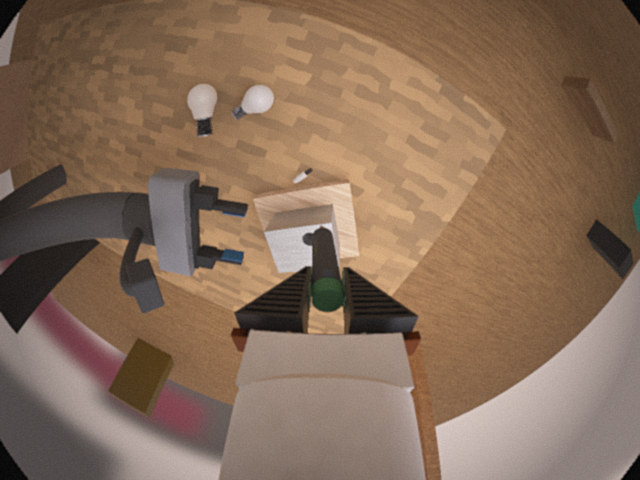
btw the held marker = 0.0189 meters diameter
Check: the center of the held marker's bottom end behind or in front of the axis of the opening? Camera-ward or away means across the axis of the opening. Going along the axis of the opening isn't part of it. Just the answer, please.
In front

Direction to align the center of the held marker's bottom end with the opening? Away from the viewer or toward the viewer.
Away

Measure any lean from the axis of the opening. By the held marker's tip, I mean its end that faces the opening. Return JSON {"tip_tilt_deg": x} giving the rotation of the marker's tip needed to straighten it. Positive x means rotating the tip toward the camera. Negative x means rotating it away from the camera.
{"tip_tilt_deg": 9}

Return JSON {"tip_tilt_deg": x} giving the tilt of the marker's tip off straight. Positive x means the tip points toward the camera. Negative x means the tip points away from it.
{"tip_tilt_deg": -9}

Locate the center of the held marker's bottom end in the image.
[321, 226]

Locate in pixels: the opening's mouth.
[309, 239]

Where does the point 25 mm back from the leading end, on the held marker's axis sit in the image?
[322, 236]

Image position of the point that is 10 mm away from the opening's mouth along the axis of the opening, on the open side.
[308, 243]

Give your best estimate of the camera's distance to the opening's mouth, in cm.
29.6 cm

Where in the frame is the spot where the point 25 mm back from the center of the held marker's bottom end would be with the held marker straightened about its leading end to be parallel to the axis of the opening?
[319, 239]

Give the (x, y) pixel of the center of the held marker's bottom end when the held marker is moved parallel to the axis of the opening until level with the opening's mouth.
[324, 208]
